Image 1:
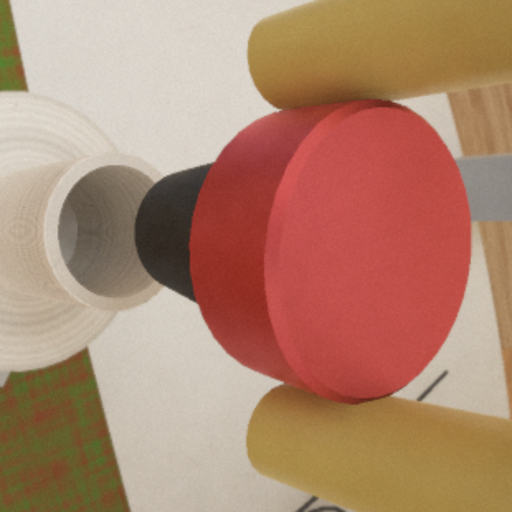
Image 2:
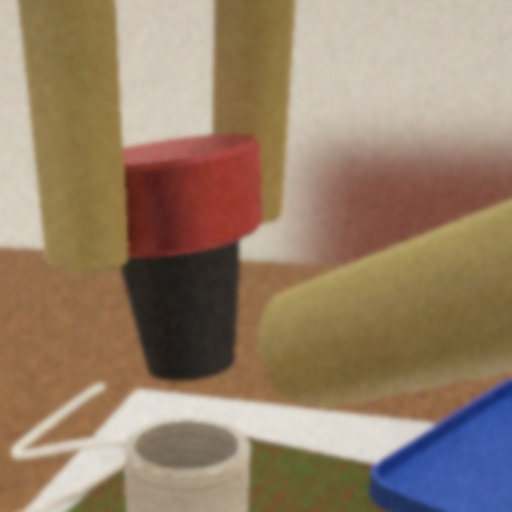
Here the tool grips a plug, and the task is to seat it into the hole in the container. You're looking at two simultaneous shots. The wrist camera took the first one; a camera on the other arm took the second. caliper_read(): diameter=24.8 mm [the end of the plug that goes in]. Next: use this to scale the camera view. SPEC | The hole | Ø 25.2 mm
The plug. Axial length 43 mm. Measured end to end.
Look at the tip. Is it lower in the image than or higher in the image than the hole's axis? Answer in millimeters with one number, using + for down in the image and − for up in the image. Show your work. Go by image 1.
Tip at (188, 230), hole at (118, 231)
Gap along the axis ≈ 20.4 mm
Pushed straight in, it lands at (124, 230)
Its miss has a component of 0.6 px up in the image
Scale that way ≈ 5.31 px/mm
Offset = 0.6 / 5.31 = 0.1 mm
Final answer: -0.1
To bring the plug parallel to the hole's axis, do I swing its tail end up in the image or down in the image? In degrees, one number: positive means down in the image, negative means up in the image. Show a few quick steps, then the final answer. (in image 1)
Tip at (188, 230)
30 mm back along its center line: (311, 245)
If it were straight, that would be at (324, 230)
The difference has a component of 14.5 px down in the image
At about 7.86 px/mm, that's 14.5 / 7.86 = 1.8 mm
Its tail end leans asin(1.8 / 30) = 3° that way, so its tip points up in the image
Final answer: -3
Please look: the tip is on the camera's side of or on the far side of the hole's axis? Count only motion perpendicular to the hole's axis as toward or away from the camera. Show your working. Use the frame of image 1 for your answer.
Image 1: tip at (188, 230), hole at (118, 231)
Image 2: tip at (190, 363), hole at (186, 443)
Let g be the gap along the axis, d the offset away from image 1's camera, and s the offset downward in image 1
s ≈ -0.1 mm
In image 1 it looks 11.3 mm out along the axis: 0.5 g + 0.87 d = 11.3
In image 2 it looks 17.7 mm out along the axis: 0.89 g - 0.31 d - 0.34 s = 17.7
Solving: g = 20.3 mm, d = 1.3 mm
Final answer: far side
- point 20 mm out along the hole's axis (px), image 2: (186, 364)
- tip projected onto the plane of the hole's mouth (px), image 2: (190, 445)
